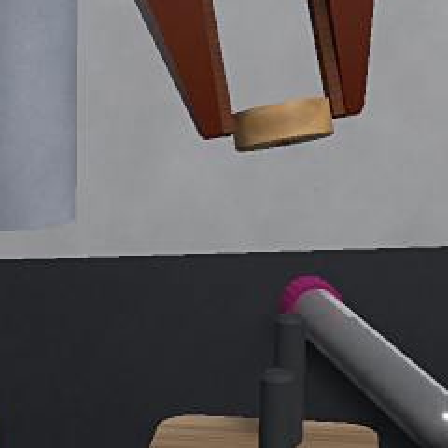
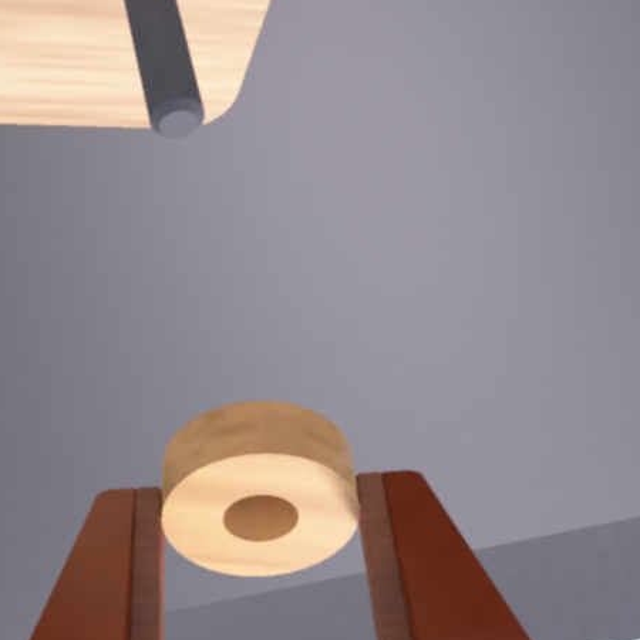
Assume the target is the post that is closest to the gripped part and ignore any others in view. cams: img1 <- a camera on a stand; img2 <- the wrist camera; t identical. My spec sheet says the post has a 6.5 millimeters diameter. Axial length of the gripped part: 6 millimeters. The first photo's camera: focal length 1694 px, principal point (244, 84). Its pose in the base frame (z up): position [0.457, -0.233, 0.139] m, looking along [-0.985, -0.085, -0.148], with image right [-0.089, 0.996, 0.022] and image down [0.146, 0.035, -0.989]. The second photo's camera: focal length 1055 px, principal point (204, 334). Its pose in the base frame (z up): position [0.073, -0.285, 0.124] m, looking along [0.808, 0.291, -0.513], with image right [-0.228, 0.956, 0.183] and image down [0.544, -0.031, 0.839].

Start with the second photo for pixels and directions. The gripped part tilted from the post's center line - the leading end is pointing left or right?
right
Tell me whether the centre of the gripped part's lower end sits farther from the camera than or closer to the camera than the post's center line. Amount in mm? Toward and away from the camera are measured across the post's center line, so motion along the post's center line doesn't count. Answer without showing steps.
1 mm farther
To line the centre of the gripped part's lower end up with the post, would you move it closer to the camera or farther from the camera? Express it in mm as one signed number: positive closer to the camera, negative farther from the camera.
1
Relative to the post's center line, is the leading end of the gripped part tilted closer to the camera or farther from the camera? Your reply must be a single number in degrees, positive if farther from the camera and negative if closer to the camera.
17
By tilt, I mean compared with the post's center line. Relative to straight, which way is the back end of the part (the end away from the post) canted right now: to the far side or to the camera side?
Camera side
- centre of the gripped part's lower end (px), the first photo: (285, 142)
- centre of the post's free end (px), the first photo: (277, 371)
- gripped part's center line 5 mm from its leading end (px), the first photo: (280, 115)
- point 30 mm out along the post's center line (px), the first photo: (282, 211)
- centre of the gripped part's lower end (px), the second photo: (256, 463)
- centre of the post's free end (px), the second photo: (178, 124)
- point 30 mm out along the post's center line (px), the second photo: (229, 344)
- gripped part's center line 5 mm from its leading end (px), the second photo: (259, 505)
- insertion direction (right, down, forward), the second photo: [-0.18, -0.84, 0.51]
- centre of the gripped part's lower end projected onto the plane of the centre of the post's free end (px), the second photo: (179, 130)
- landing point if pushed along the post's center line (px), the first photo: (279, 373)
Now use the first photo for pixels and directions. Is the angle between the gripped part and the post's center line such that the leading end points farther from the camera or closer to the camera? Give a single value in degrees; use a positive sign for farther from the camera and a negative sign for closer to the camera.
-14
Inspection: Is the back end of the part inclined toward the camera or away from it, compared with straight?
The back end is inclined 14° away from the camera.
